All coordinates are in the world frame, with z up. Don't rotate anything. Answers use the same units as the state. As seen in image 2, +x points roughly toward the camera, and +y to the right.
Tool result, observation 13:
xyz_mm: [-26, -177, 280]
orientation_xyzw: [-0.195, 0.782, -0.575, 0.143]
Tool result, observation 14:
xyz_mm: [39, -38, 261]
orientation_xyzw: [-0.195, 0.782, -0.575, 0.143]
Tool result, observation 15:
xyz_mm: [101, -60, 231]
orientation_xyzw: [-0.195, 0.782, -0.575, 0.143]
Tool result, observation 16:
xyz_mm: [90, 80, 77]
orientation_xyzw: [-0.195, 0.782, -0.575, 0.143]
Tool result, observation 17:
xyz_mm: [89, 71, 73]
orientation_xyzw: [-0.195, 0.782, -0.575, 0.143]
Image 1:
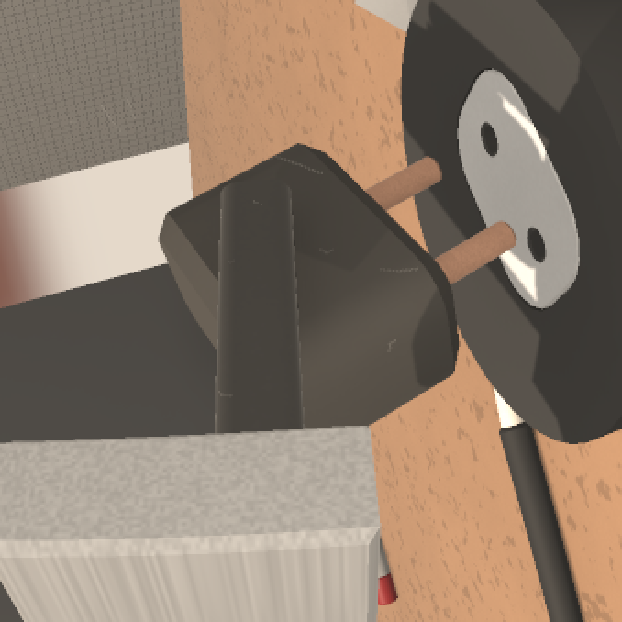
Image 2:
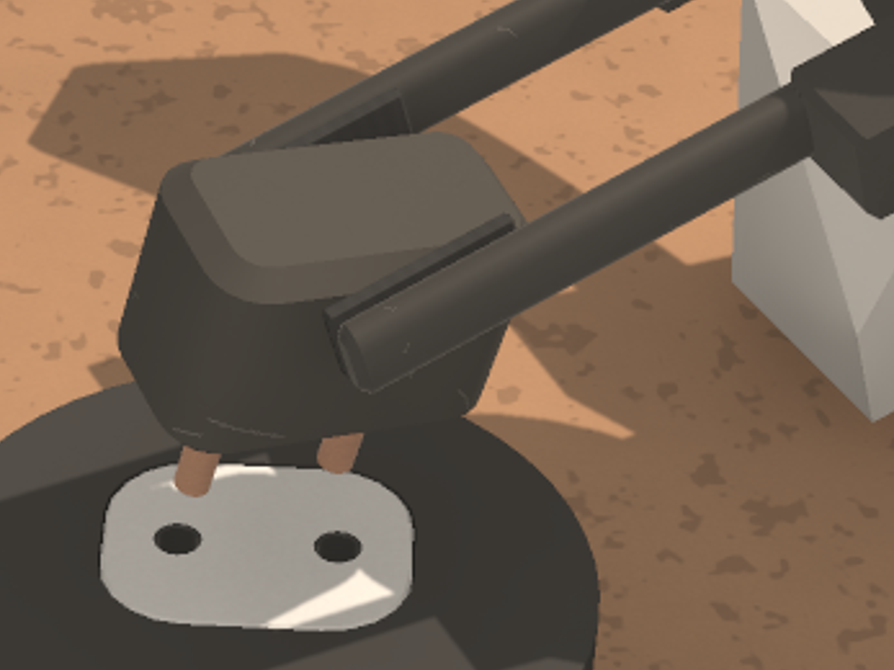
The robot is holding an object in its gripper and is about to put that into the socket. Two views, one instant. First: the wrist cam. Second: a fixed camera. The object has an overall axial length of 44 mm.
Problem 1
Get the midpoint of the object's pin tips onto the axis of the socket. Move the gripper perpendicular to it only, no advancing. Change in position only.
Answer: [3, 0, 0]
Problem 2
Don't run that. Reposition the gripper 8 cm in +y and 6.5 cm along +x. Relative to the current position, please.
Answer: [65, 80, 0]
